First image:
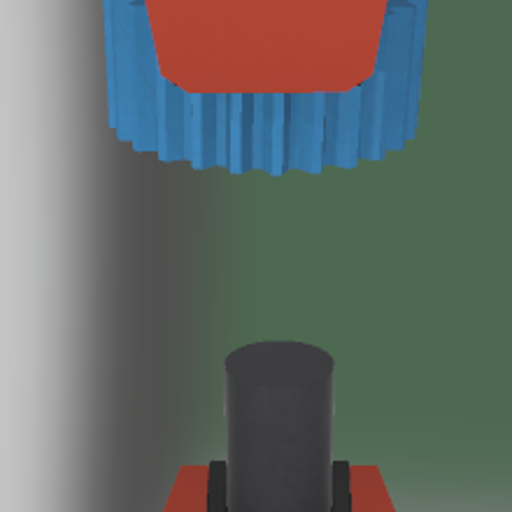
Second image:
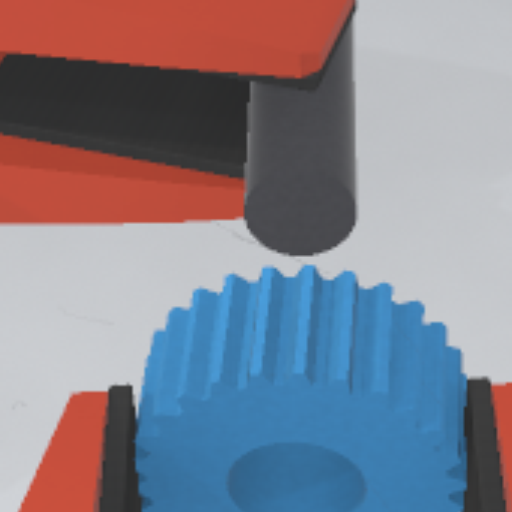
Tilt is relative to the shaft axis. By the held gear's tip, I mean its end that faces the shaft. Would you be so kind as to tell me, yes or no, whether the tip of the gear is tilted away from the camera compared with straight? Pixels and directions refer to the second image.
No
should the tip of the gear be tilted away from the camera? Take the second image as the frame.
yes
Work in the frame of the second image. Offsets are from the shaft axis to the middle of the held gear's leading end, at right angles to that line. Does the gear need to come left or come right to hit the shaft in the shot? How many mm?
Left, 0.7 mm
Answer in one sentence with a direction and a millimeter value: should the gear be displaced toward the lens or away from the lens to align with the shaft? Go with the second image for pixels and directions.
It should be displaced 1.3 mm away from the lens.
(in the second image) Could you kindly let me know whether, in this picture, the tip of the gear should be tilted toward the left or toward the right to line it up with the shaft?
The tip should be tilted toward the left.
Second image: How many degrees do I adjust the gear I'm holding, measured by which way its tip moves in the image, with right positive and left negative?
-3°
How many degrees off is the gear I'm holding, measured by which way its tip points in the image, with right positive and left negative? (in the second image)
3°
